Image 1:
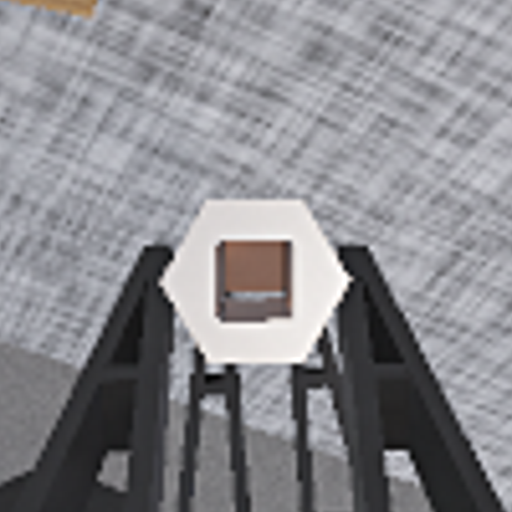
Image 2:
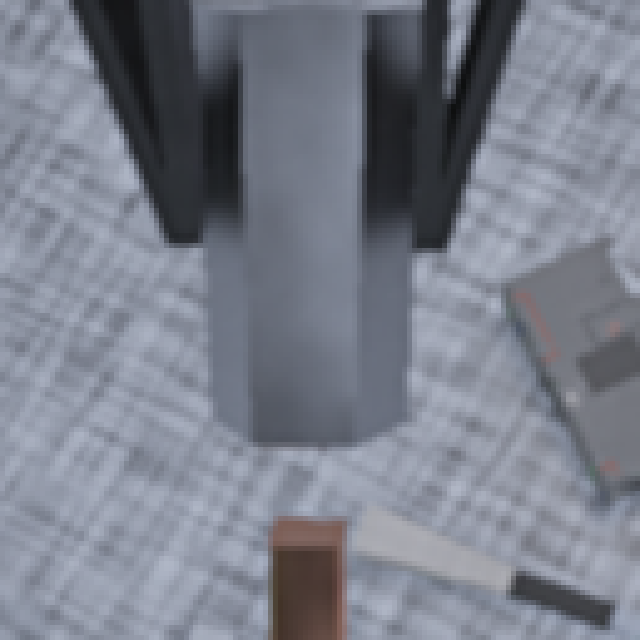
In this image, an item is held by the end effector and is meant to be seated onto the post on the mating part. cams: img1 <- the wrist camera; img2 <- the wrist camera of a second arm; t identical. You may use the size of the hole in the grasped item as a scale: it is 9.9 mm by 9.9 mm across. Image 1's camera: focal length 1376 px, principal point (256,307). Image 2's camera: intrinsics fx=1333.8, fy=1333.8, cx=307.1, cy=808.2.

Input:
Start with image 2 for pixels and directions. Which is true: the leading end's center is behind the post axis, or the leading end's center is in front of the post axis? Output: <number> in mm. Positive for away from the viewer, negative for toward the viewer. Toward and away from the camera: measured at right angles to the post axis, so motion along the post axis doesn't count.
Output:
0.0
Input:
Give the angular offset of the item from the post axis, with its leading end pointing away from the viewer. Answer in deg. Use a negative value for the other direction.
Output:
0
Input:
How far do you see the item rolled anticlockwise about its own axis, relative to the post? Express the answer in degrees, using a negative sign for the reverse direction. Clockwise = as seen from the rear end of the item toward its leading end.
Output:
0
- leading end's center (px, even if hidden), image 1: (254,266)
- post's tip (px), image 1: (254,262)
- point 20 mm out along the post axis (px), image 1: (254,268)
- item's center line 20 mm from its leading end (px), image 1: (254,272)
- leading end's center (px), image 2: (308,422)
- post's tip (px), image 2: (308,531)
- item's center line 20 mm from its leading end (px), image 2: (309,240)
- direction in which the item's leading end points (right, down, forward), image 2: [0.00, 0.84, 0.55]
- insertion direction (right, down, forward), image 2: [0.00, 0.84, 0.55]
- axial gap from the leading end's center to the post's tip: 13.5 mm
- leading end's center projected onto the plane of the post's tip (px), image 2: (308,531)
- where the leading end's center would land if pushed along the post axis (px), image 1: (254,262)
